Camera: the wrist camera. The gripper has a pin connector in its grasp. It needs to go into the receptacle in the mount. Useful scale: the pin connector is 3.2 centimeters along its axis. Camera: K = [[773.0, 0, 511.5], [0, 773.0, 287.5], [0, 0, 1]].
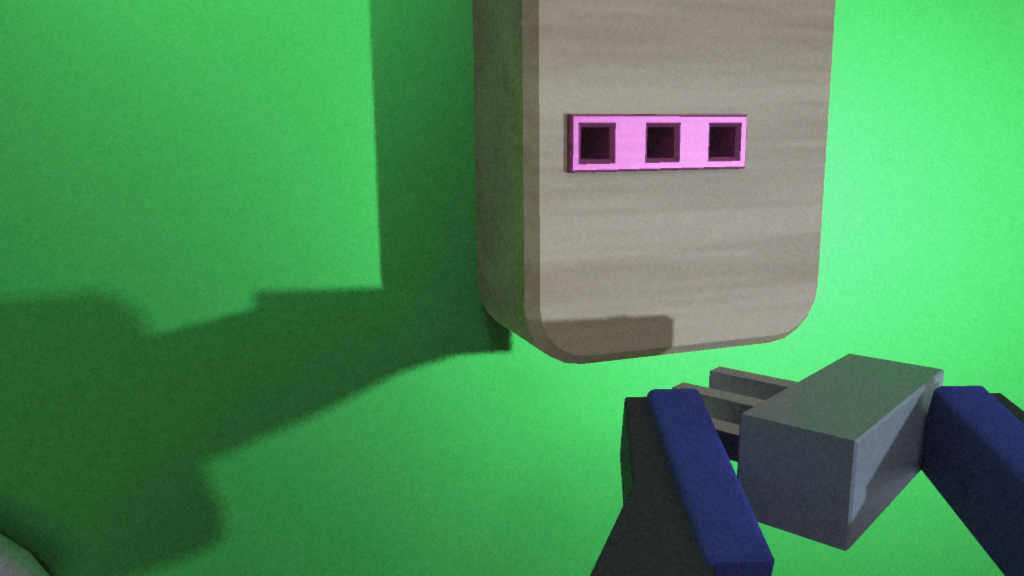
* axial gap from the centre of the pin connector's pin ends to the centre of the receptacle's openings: 14 mm
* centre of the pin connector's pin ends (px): x=677, y=395
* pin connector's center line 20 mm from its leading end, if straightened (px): x=758, y=441
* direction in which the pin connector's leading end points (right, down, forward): [-0.75, -0.12, 0.66]

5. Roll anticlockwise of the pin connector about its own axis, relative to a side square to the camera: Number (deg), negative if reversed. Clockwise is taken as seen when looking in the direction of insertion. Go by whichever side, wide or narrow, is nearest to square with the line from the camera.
+20.2
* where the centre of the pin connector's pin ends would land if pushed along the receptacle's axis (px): x=632, y=370

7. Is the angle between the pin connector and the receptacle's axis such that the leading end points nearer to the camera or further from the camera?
nearer
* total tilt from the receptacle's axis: 28.6°
